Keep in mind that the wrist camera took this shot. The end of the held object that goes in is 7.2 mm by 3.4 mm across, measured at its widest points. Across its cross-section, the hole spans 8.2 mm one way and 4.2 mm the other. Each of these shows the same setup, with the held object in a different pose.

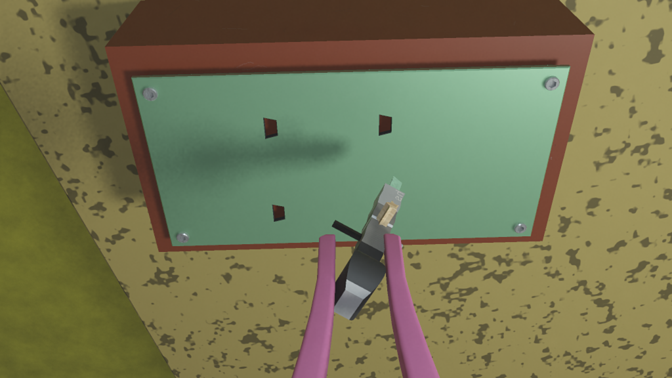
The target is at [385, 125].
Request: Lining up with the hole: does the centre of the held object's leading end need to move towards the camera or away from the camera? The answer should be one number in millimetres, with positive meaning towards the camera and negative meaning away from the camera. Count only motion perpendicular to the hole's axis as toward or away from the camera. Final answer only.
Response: 7.6

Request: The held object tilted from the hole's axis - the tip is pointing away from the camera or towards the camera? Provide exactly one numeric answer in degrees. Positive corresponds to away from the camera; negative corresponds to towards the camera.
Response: 4
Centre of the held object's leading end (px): [393, 186]
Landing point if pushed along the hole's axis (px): [386, 143]

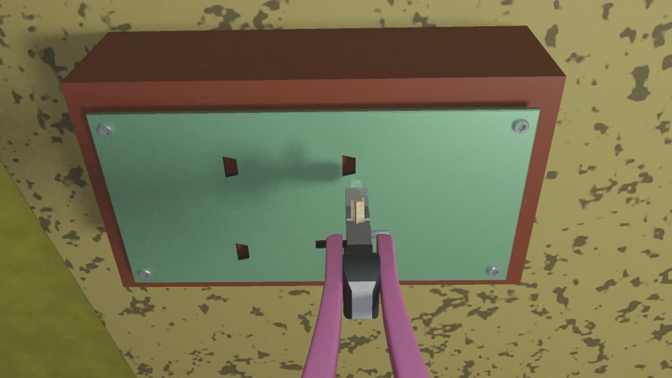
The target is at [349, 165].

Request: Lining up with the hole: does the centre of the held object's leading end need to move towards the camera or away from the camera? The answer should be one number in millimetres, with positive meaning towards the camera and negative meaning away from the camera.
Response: 1.8

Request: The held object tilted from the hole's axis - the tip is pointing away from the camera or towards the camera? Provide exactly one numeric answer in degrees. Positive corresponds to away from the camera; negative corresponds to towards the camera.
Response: 2
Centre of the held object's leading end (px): [355, 187]
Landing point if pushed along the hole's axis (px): [355, 170]

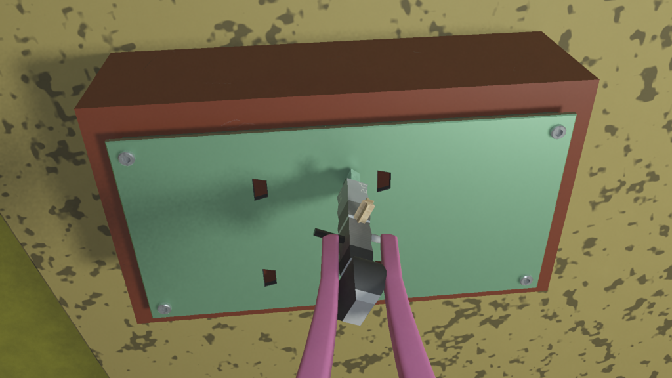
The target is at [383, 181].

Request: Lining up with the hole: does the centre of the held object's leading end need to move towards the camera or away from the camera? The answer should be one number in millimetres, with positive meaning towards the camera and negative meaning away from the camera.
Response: -4.8

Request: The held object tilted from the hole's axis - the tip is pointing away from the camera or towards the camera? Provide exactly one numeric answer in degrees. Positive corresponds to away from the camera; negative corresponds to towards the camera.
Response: -5
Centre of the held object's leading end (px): [351, 177]
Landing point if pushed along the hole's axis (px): [351, 176]

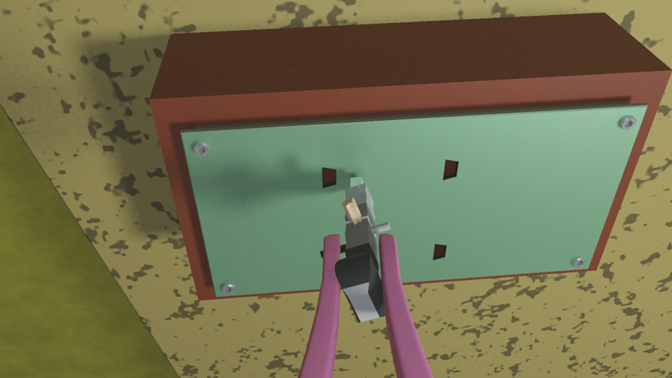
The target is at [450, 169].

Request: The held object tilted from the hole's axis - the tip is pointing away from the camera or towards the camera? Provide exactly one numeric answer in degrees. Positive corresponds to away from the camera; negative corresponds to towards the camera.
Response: 5
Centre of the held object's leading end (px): [358, 184]
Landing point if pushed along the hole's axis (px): [357, 179]

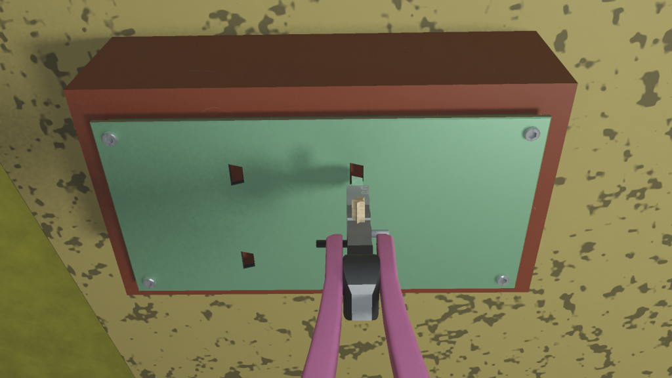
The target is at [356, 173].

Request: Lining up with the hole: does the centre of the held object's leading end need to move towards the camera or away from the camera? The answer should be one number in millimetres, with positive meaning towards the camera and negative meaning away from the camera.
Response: 0.0

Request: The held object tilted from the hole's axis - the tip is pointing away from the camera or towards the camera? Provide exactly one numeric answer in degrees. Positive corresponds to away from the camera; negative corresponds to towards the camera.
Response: 0
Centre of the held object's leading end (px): [357, 184]
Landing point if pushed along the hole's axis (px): [356, 173]

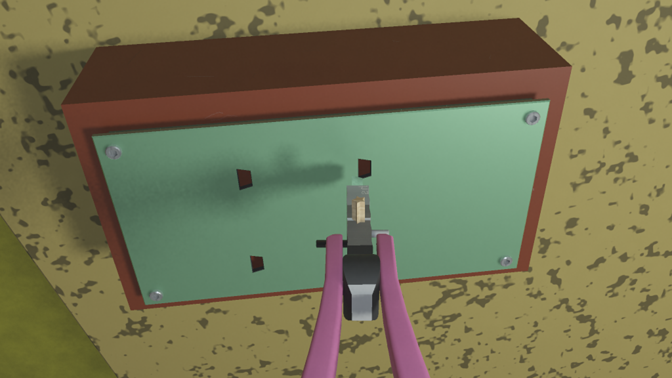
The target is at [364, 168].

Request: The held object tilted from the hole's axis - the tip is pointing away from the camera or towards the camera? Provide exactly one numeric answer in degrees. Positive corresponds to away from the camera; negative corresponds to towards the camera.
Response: 2
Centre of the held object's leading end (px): [357, 184]
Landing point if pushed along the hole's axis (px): [353, 170]
